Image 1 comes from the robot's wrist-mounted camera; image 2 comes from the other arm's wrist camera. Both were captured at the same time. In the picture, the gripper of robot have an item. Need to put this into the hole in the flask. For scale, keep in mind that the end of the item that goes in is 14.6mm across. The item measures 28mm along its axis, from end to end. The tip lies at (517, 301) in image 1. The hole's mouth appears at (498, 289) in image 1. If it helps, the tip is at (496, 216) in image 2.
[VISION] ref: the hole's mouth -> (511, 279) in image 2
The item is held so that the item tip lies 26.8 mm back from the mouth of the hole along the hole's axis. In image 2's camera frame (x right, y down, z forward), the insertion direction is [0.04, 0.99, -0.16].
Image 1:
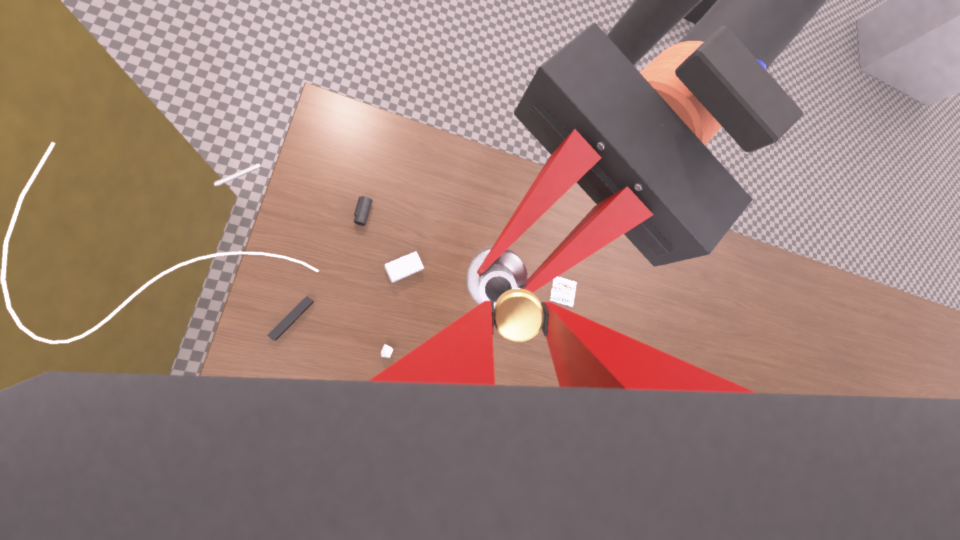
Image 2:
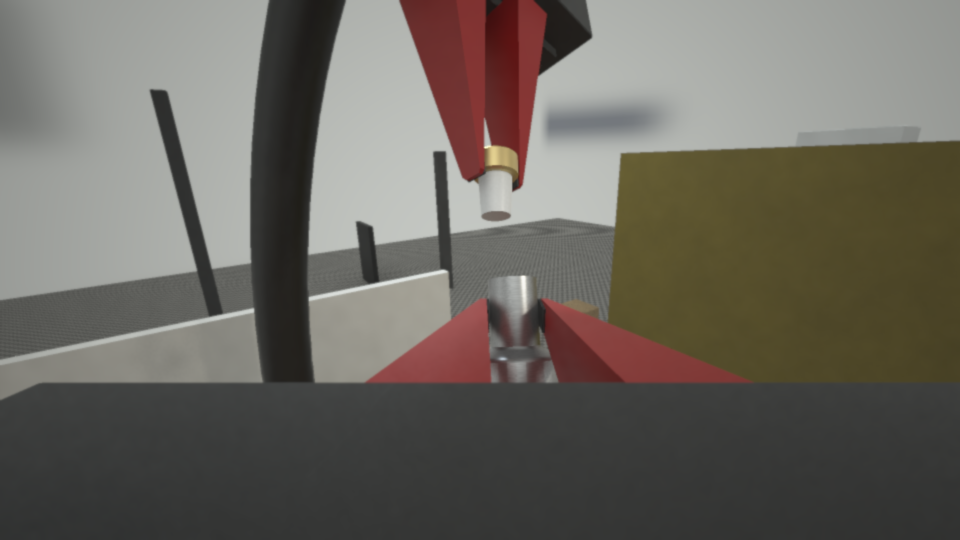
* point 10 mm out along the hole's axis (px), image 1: (498, 293)
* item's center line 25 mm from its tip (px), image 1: (518, 316)
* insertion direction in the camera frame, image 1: [0.02, -0.14, 0.99]
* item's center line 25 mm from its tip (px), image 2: (494, 163)
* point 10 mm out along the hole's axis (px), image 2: (510, 256)
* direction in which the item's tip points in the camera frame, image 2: [0.01, 0.98, -0.22]
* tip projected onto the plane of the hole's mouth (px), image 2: (498, 278)
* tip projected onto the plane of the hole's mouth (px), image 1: (513, 290)
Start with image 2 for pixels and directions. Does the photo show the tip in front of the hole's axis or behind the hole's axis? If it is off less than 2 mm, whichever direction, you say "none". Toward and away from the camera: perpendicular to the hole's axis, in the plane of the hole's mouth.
in front
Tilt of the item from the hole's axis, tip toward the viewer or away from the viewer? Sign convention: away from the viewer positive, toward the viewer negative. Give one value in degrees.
-3.2
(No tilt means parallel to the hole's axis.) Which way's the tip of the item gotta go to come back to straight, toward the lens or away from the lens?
Away
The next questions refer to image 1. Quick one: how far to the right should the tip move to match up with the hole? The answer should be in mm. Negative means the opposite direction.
-8.3
